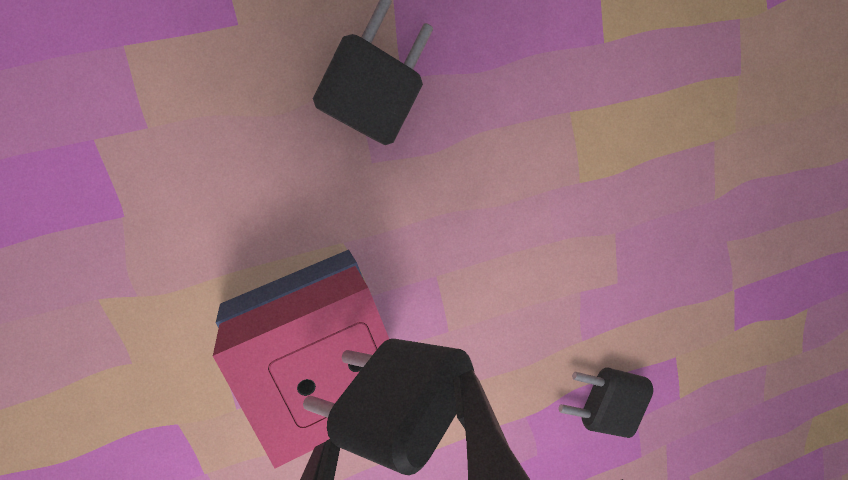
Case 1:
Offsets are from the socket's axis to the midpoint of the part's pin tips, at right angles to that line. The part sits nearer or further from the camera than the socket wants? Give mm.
Nearer, 7.3 mm.
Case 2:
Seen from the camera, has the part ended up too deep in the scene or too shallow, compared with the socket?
Too shallow
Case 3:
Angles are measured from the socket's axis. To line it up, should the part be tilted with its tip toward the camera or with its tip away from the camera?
Tilt it 7° with its tip toward the camera.
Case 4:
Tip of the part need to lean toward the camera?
Yes
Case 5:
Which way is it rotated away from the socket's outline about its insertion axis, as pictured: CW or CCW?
CCW
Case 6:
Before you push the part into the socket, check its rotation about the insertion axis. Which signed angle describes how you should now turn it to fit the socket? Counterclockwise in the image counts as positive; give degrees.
-12°
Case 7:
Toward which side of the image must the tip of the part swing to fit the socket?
Right
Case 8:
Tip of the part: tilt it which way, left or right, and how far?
32° to the right
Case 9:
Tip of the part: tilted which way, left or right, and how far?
32° to the left
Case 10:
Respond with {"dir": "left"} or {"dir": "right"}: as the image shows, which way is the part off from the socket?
{"dir": "left"}
